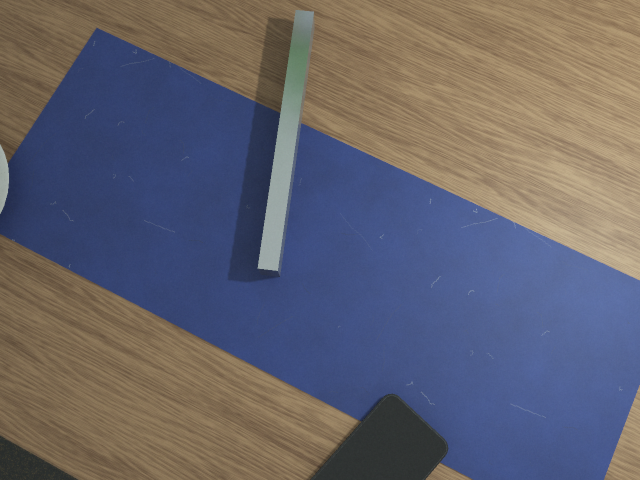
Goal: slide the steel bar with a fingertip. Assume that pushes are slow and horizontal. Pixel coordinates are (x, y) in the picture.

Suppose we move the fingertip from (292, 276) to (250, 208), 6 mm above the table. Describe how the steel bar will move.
It slides, and turns clockwise by about 20° (seen from above).
